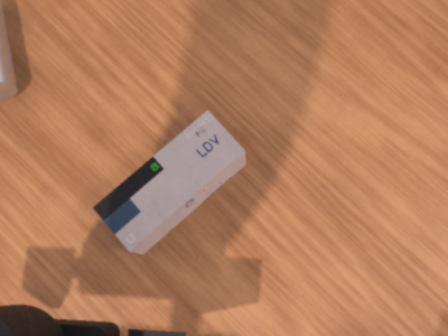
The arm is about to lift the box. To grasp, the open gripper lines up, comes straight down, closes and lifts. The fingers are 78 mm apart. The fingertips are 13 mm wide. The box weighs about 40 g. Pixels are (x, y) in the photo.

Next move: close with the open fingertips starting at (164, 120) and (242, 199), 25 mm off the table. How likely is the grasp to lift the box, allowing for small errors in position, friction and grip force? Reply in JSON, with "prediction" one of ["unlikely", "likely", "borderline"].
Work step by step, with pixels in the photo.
Way in: clear.
The fingers overlap it by 19 mm from their tips.
Width at the pads: 36 mm
Once gripped, the pads press on it head-on.
Weight: about 40 g
Center of mass: (174, 184), 25 mm horizontally from the middle of where it's gripped
The pads can hold that.
Answer: {"prediction": "likely"}
